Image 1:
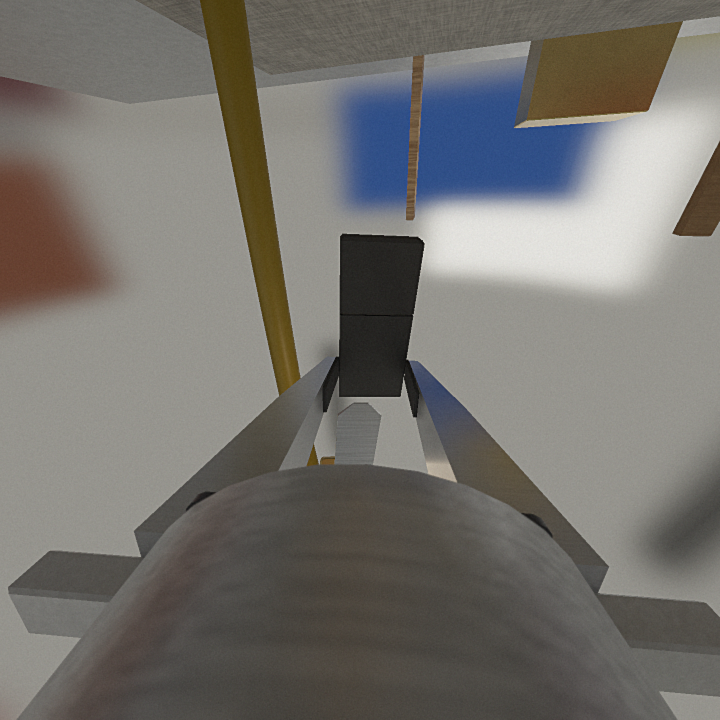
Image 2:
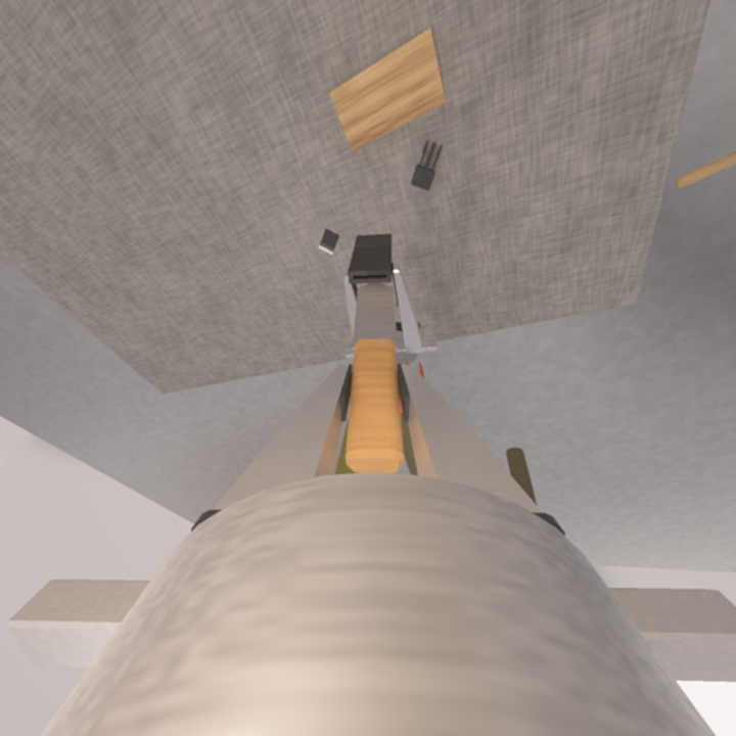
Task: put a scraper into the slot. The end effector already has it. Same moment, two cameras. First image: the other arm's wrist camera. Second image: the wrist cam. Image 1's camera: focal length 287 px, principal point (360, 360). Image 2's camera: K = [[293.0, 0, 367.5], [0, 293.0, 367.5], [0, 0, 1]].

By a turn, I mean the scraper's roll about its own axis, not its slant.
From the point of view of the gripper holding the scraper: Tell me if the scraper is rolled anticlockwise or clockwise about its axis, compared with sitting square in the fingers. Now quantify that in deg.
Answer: 0 deg
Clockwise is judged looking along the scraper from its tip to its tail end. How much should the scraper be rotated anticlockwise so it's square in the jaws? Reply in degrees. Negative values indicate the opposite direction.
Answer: 0
